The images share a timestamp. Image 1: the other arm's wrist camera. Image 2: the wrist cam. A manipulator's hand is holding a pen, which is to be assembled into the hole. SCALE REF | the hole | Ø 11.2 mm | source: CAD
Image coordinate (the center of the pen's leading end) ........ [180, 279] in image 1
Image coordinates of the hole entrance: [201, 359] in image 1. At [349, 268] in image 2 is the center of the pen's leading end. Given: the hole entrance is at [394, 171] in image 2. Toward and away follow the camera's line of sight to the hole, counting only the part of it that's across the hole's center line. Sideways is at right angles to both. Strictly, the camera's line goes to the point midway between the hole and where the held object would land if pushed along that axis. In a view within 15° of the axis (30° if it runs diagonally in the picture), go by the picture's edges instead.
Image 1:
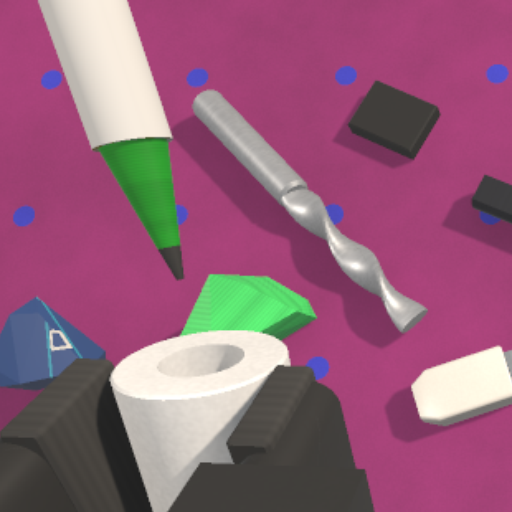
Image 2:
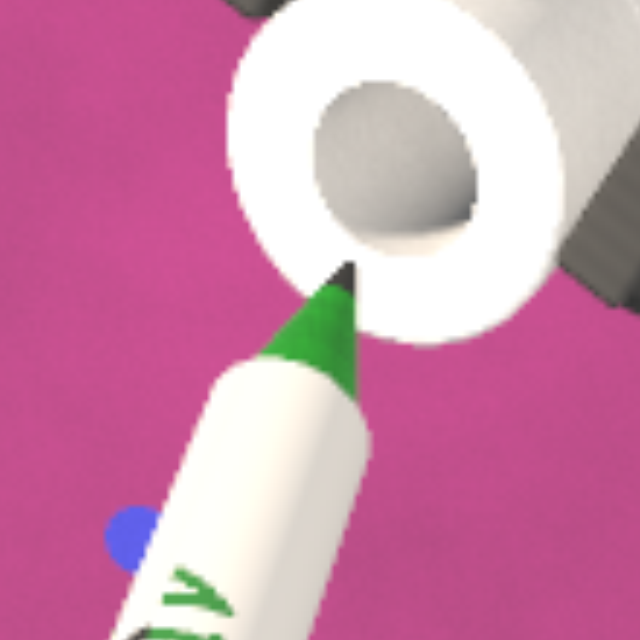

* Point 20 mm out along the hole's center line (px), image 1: [164, 215]
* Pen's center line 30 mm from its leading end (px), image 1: [97, 41]
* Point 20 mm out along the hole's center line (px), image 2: [298, 251]
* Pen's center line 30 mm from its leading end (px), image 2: [242, 555]
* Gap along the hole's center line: 10.6 mm
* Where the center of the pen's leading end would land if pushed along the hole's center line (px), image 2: [397, 225]
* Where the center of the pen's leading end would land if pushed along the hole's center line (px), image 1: [199, 351]

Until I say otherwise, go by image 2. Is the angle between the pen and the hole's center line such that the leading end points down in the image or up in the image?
Up

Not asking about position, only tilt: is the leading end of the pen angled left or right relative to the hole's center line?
Left

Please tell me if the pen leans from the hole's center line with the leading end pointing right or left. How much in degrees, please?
Left, 2.5°

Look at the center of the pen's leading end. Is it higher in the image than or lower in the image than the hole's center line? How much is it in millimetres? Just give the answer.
Lower, 3.4 mm

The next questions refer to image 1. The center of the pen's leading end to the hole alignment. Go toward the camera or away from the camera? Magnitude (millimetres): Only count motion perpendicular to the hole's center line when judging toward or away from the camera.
Toward, 3.4 mm
